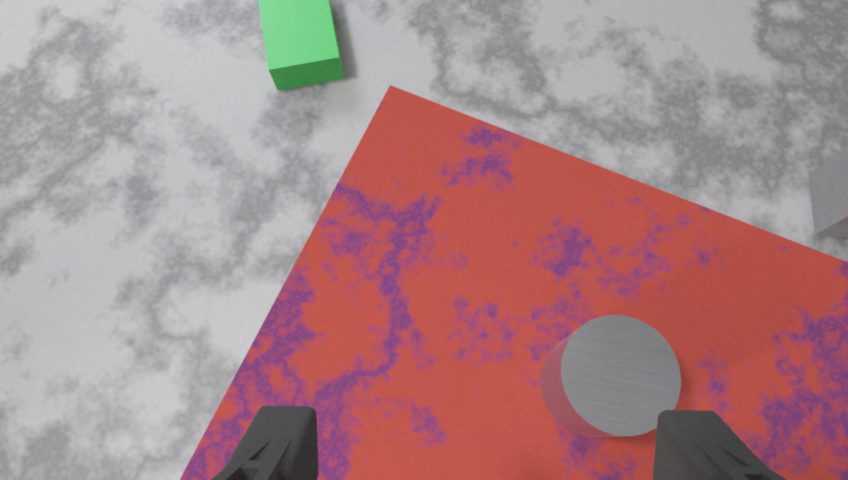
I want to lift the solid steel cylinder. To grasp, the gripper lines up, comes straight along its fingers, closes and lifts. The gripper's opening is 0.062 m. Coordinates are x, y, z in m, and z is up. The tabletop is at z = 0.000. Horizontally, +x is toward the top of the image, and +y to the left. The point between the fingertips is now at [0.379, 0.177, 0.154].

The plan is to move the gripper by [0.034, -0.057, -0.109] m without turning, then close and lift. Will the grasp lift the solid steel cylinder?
Yes

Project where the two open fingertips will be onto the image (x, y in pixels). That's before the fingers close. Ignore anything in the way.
[526, 345] and [694, 346]

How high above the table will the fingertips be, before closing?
0.045 m

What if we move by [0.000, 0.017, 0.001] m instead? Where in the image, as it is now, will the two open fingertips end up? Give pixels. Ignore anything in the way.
[222, 442] and [560, 446]

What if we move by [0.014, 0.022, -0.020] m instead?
[239, 375] and [515, 378]
